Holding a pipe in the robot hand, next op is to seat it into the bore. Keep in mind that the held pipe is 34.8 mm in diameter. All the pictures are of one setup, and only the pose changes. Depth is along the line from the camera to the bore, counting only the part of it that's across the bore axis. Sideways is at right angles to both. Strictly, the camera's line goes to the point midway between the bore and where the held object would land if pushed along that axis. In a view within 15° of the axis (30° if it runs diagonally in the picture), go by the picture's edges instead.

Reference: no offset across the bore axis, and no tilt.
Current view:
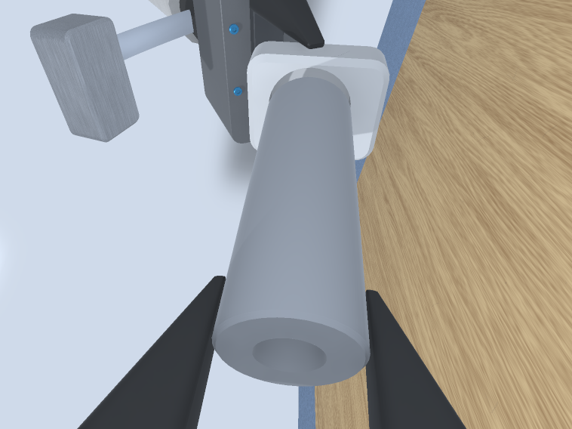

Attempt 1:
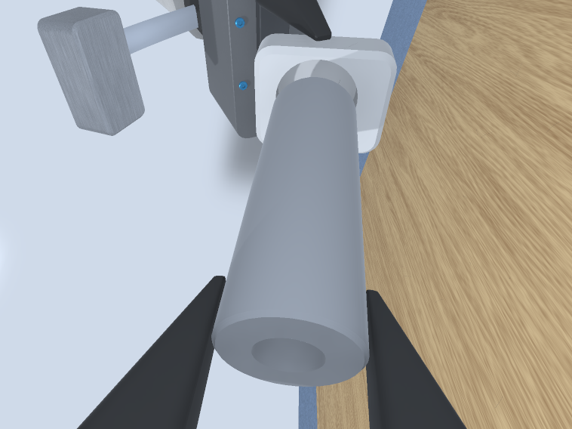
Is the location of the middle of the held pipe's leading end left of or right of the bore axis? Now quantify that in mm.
Left, 1 mm
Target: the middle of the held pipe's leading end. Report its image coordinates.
[313, 117]
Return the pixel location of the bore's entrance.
[316, 99]
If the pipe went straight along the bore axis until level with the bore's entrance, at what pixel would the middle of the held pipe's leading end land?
[314, 104]

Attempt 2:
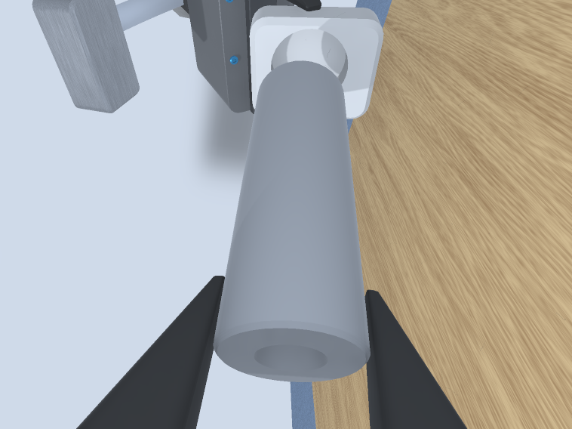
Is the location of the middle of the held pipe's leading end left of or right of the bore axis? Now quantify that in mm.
Left, 4 mm
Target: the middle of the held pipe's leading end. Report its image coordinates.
[300, 101]
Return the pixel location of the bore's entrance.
[309, 68]
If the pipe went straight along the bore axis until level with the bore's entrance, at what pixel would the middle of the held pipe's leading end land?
[299, 67]

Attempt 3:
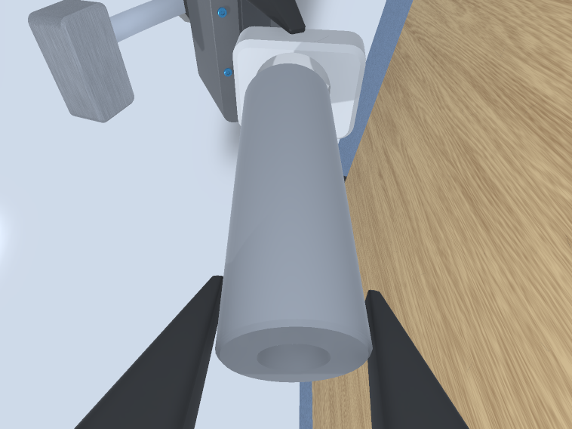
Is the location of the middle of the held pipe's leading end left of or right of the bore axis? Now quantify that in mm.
Left, 1 mm
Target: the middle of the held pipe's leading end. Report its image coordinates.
[287, 104]
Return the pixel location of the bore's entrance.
[291, 89]
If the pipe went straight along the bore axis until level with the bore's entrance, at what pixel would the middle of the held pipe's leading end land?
[291, 76]

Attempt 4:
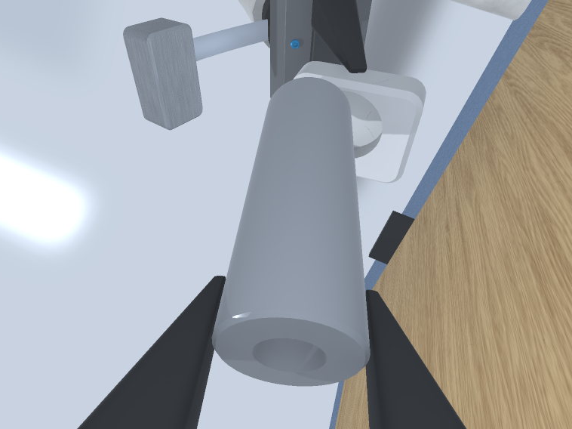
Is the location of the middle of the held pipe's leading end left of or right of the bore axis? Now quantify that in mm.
Left, 15 mm
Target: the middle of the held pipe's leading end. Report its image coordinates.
[308, 117]
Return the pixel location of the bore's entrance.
[343, 126]
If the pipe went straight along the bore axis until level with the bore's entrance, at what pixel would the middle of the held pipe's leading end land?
[319, 99]

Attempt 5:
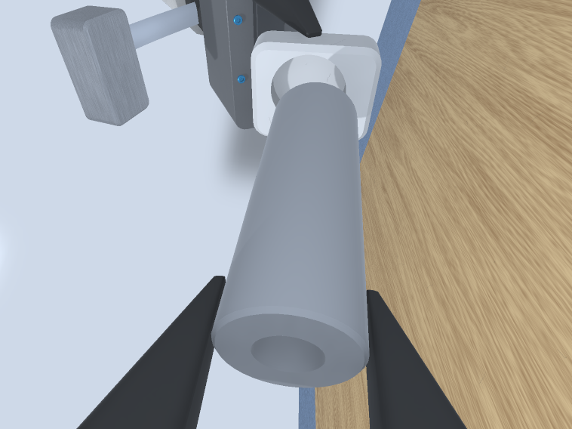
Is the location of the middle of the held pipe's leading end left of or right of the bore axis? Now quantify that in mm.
Right, 4 mm
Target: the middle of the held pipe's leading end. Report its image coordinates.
[314, 122]
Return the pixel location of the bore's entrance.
[308, 92]
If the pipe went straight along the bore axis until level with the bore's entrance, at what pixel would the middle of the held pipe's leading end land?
[316, 92]

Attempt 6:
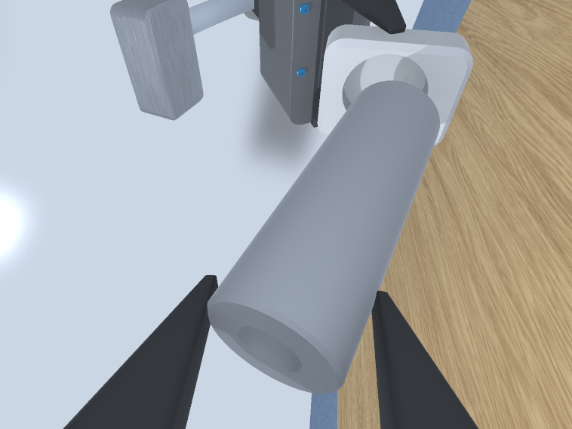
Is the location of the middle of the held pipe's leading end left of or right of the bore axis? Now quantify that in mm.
Right, 3 mm
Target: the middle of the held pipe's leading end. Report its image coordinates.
[392, 123]
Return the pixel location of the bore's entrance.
[383, 94]
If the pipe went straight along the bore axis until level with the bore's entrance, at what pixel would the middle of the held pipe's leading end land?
[391, 96]

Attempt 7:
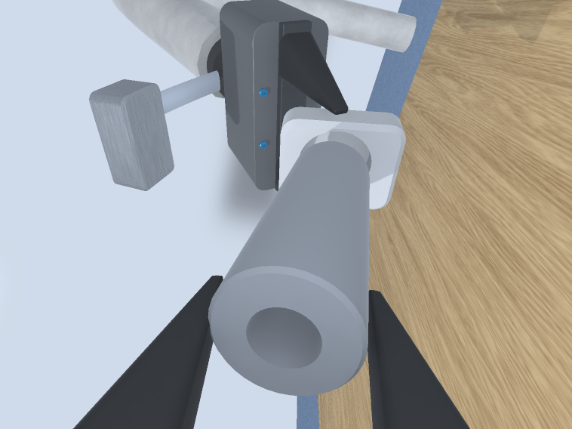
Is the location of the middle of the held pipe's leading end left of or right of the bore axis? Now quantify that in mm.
Left, 2 mm
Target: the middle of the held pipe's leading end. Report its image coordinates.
[330, 178]
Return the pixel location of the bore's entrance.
[334, 164]
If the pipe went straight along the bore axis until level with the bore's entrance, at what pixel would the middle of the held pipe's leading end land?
[329, 161]
